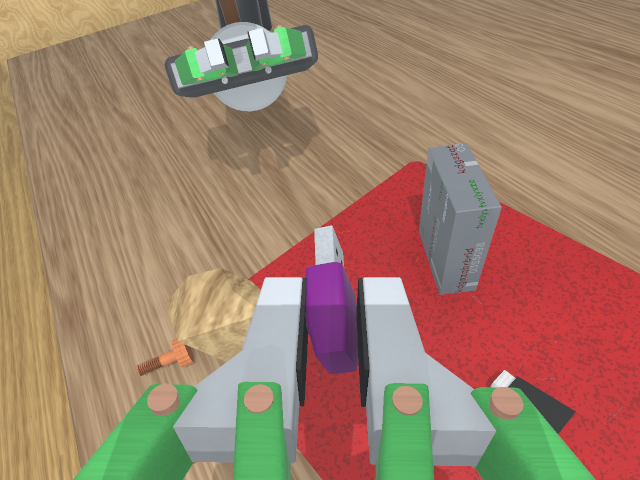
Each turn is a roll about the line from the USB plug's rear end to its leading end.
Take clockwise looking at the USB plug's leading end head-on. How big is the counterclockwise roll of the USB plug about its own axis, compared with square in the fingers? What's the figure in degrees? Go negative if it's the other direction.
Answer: -14
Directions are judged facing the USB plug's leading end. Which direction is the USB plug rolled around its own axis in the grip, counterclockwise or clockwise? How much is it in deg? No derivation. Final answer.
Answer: clockwise, 14 degrees
